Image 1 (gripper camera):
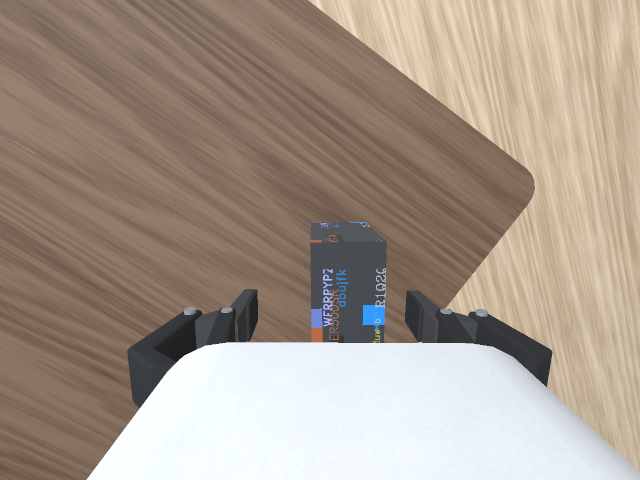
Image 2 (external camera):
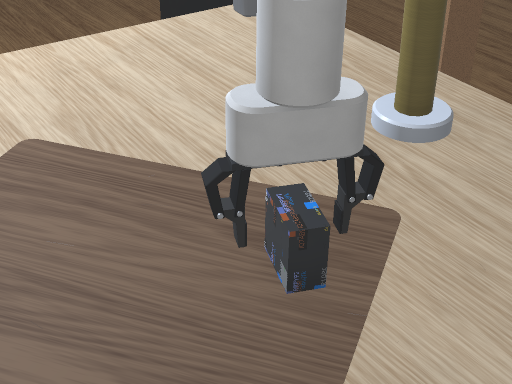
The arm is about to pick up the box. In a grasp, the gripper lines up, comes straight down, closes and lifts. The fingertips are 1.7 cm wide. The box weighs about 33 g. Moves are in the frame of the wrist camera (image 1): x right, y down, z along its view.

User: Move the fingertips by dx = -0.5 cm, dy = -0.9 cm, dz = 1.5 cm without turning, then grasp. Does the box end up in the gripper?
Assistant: Yes.
